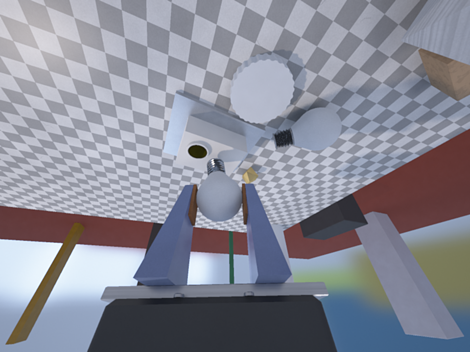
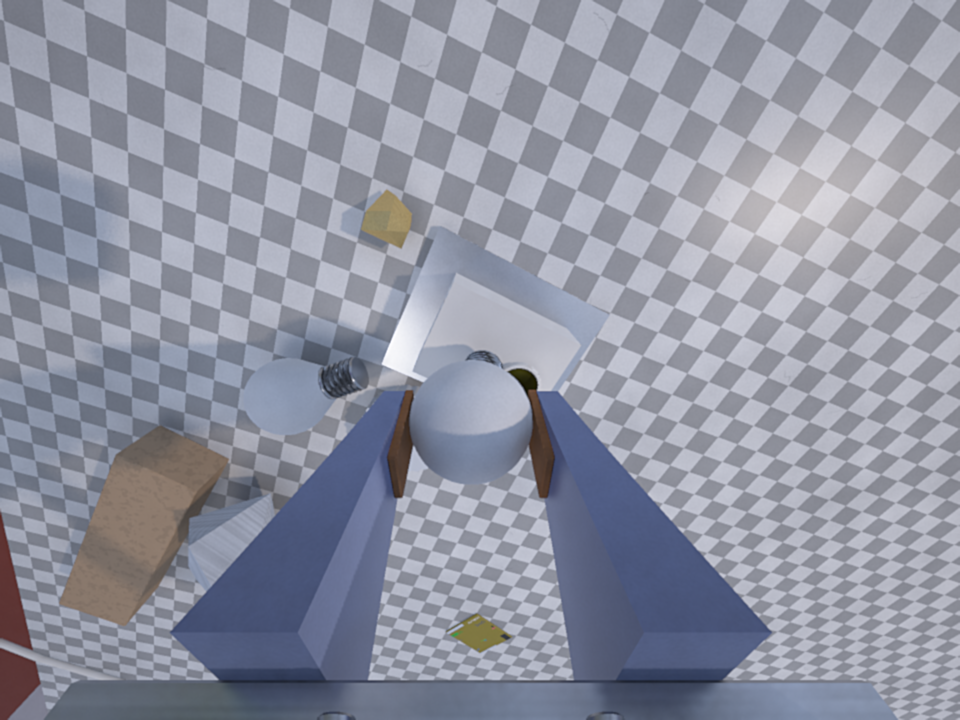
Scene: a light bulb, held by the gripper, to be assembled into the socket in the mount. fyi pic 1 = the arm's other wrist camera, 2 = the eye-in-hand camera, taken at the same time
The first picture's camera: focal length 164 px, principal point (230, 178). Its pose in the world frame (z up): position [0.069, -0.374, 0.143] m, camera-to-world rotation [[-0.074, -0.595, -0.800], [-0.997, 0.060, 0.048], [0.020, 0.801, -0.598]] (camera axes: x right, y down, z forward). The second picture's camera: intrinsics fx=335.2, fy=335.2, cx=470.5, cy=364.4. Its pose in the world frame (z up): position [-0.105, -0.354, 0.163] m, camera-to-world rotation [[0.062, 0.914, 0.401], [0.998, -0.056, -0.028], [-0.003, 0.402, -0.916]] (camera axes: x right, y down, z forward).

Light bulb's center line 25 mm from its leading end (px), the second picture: (476, 398)
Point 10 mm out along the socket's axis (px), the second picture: (521, 397)
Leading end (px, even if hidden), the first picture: (215, 163)
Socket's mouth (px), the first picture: (197, 152)
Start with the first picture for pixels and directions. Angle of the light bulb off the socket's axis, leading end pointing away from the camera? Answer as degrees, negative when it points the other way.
2
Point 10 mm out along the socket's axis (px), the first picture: (196, 160)
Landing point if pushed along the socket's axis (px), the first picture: (215, 160)
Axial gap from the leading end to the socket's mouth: 0.5 cm
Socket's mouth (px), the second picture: (518, 386)
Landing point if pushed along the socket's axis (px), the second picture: (482, 363)
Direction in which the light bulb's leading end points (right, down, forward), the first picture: [-0.15, -0.78, 0.61]
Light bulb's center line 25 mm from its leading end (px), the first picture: (218, 184)
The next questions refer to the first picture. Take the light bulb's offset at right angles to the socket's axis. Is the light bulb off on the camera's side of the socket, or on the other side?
the other side
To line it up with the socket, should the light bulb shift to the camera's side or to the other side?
the camera's side
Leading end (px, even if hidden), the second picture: (483, 367)
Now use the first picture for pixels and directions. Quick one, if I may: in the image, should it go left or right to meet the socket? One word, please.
left
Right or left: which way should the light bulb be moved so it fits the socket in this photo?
left
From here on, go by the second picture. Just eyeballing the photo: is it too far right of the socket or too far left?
It's too far left.
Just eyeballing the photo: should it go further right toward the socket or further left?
It should go further right.
